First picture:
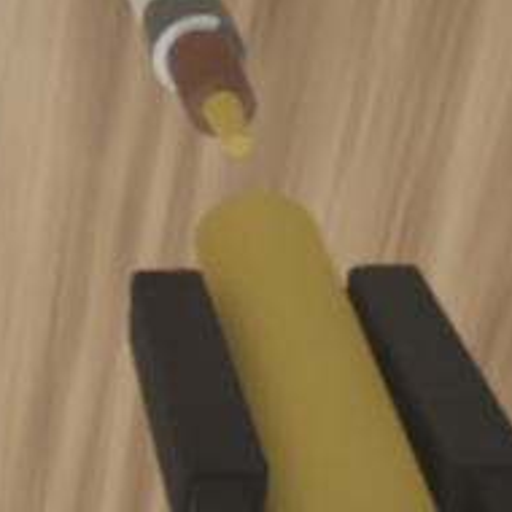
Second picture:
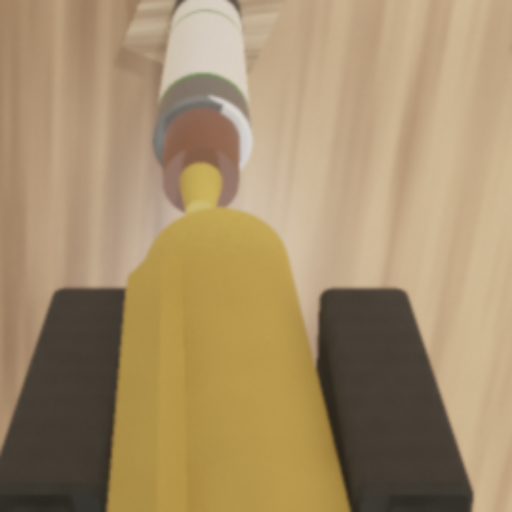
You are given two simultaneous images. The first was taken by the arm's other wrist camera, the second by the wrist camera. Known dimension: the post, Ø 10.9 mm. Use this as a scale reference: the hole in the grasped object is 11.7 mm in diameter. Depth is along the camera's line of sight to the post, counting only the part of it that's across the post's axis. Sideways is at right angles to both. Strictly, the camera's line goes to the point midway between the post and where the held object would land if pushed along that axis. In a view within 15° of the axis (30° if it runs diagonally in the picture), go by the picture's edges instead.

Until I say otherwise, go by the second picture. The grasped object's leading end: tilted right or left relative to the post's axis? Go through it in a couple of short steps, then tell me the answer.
Leading end at (216, 271)
20 mm back along its center line: (230, 415)
If it were straight, that would be at (216, 416)
The difference has a component of 13.0 px right
At about 12.64 px/mm, that's 13.0 / 12.64 = 1.0 mm
Its rear end leans asin(1.0 / 20) = 3° that way, so its leading end points left
Final answer: left
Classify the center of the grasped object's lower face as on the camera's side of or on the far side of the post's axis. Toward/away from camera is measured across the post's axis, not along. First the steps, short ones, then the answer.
The second picture: leading end at (216, 271), post at (199, 212)
The first picture: leading end at (256, 240), post at (238, 145)
Let g be the gap along the axis, d the offset away from the second picture's camera, and s the offset to the right in the second picture
s ≈ 2.0 mm
In the second picture it looks 5.8 mm out along the axis: 0.5 g + 0.87 d - 0.02 s = 5.8
In the first picture it looks 10.2 mm out along the axis: 0.67 g - 0.68 d - 0.31 s = 10.2
Solving: g = 14.5 mm, d = -1.6 mm
Final answer: camera's side
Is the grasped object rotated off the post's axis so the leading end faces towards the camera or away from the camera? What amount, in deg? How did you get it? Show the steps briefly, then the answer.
Leading end at (216, 271)
20 mm back along its center line: (230, 415)
If it were straight, that would be at (216, 416)
The difference has a component of 1.0 px towards the camera
At about 10.21 px/mm, that's 1.0 / 10.21 = 0.1 mm
Its rear end leans asin(0.1 / 20) = 0° that way
Final answer: 0 deg
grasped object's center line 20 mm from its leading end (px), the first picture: (307, 394)
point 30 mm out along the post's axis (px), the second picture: (193, 392)
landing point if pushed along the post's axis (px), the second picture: (216, 200)
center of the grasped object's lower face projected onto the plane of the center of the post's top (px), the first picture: (222, 155)
